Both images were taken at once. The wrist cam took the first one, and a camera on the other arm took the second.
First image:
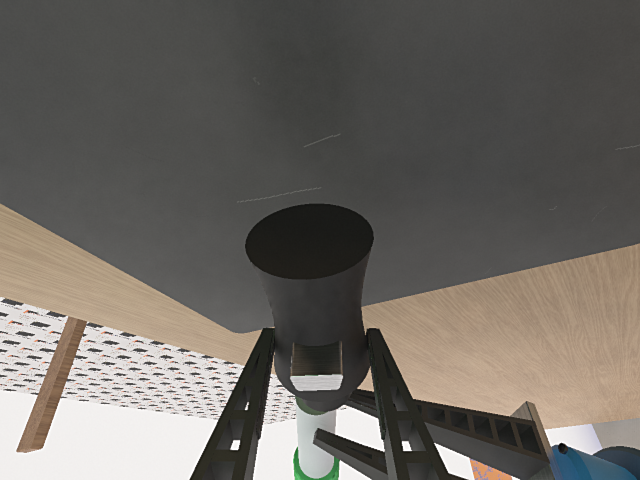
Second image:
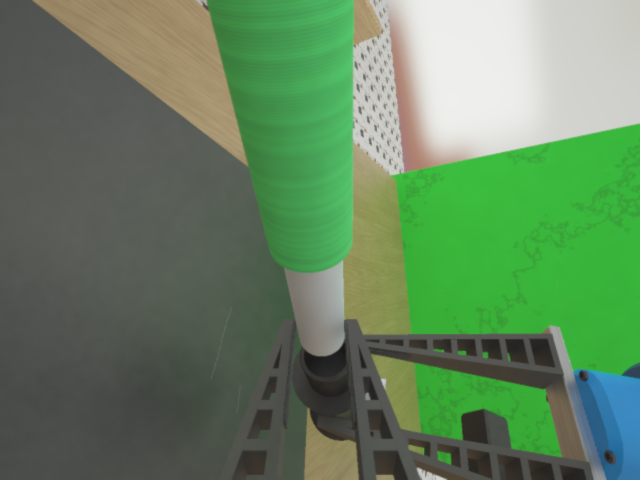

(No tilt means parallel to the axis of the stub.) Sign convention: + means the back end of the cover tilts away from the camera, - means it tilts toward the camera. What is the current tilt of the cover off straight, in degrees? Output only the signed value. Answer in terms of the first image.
-3
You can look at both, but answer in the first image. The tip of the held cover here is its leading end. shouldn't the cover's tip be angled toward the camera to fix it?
yes
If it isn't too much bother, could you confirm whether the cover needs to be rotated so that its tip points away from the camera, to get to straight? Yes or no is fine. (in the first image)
No
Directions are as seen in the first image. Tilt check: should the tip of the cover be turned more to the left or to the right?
left
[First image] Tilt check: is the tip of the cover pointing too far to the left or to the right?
right
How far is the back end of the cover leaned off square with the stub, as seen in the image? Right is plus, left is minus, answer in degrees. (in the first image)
-4°
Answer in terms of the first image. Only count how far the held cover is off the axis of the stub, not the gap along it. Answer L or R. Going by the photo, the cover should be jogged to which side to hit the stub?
L
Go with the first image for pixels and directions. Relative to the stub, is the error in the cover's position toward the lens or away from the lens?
Toward the lens
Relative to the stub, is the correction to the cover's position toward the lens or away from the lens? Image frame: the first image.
Away from the lens
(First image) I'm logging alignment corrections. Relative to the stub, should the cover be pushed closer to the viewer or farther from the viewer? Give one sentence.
It should be pushed farther from the viewer.
